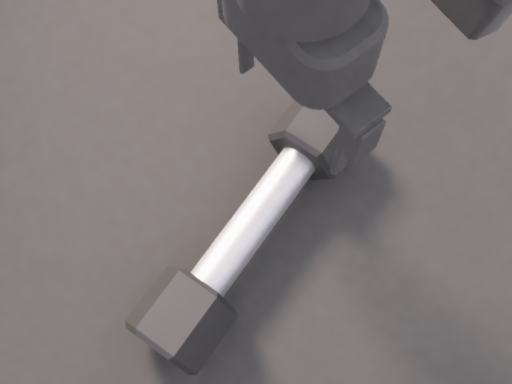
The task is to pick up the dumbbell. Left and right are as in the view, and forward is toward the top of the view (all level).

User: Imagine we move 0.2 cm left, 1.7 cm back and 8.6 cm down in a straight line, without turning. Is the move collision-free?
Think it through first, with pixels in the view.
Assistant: Path of the gripper's tip: [291, 116] to [283, 197]
Height above the table: 7.8 cm to -0.9 cm
After 8.1 cm, a finger hits the table at [316, 238].
Answer: No
